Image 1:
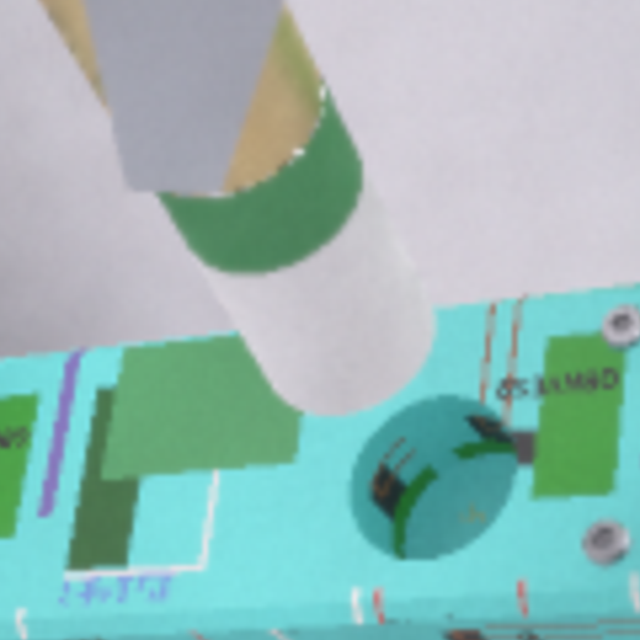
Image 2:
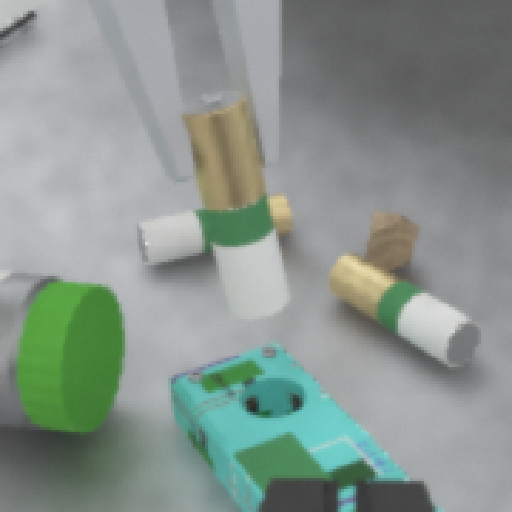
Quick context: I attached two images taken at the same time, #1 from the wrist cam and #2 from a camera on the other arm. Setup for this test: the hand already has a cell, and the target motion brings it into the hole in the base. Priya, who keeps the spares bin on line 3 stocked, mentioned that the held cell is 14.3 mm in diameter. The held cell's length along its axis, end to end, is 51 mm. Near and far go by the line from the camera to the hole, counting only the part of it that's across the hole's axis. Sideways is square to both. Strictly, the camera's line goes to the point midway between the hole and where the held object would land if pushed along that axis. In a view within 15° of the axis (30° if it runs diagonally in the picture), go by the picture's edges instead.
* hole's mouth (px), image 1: [431, 477]
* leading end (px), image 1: [350, 344]
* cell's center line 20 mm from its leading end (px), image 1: [265, 186]
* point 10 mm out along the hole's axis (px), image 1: [386, 429]
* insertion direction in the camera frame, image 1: [0.45, 0.37, 0.81]
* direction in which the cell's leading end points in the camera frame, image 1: [0.34, 0.49, 0.80]
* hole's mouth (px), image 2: [272, 397]
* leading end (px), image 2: [260, 303]
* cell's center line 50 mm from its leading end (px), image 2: [212, 102]
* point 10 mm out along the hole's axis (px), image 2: [270, 363]
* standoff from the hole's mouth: 24.9 mm
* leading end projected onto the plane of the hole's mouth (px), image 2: [265, 390]
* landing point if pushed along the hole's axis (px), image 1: [467, 472]

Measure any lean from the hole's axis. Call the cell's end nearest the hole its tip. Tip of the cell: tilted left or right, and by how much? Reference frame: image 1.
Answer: Left by 9°

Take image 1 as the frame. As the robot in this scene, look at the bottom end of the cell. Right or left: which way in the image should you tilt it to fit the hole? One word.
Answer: right

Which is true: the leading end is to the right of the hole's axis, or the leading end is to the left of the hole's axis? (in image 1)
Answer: right

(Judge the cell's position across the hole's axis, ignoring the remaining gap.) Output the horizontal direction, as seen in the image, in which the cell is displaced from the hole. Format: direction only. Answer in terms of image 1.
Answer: right

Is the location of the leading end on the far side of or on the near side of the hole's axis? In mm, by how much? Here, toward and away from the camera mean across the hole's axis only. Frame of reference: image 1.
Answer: near side, 2.3 mm

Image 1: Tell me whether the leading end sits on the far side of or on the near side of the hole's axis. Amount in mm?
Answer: near side, 2.3 mm

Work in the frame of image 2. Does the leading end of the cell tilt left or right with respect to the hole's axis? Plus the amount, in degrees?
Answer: right, 9°

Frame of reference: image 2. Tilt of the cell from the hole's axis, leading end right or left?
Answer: right

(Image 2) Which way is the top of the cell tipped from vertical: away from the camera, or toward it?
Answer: away

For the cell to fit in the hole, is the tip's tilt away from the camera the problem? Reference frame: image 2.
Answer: No
